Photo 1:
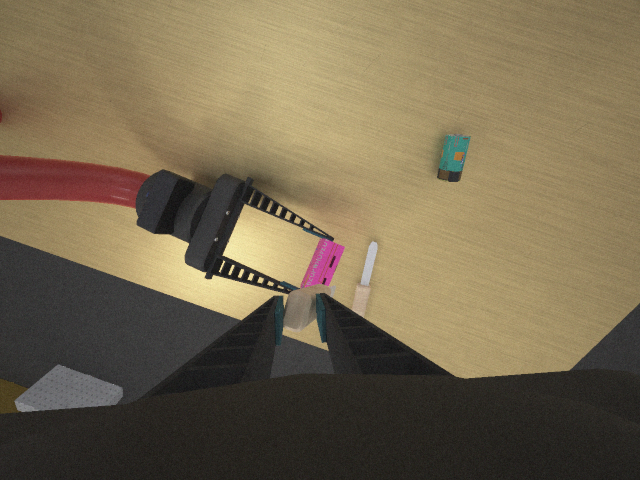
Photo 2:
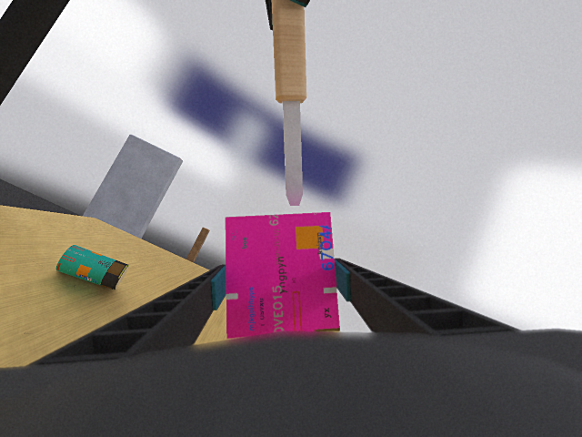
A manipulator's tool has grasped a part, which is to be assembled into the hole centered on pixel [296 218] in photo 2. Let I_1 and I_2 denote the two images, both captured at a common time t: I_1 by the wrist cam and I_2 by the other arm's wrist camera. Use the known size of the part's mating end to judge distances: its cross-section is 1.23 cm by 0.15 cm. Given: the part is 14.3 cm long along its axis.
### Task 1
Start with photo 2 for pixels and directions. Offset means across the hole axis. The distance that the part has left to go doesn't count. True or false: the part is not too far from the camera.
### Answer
False

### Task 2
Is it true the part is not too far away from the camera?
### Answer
No

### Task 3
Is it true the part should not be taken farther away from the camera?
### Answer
Yes

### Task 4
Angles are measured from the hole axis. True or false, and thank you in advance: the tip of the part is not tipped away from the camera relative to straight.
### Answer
False

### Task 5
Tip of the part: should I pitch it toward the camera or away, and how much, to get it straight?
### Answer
Toward, 16.7°
